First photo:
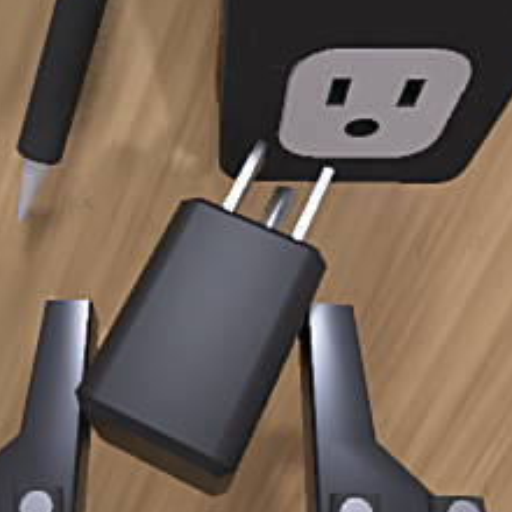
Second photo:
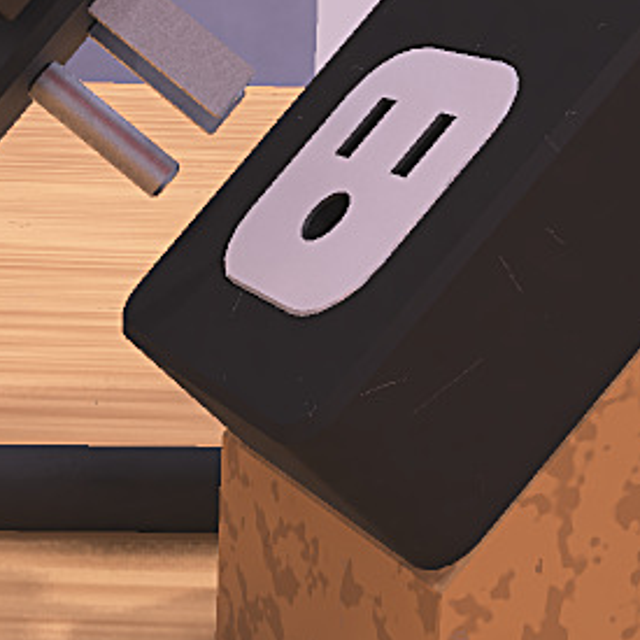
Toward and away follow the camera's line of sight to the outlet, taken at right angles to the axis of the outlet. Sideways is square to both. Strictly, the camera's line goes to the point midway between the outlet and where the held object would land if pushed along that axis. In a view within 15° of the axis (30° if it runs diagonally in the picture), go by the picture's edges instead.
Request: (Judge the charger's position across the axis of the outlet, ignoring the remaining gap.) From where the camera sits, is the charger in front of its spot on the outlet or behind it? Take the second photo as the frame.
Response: behind
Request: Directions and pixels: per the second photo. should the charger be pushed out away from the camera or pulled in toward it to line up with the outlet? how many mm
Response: pulled in toward the camera, 12.1 mm
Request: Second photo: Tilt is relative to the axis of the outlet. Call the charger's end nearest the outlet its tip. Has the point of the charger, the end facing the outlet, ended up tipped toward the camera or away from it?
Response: Toward the camera
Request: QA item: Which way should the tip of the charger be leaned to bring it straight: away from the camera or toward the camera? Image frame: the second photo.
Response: The tip should be leaned 24.6° away from the camera.
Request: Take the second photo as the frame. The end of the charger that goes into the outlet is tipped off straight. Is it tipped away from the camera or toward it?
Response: toward
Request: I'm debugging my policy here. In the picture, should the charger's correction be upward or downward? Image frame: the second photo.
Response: Upward
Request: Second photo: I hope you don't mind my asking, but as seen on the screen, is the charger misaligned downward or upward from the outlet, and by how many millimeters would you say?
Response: Downward, 9.4 mm
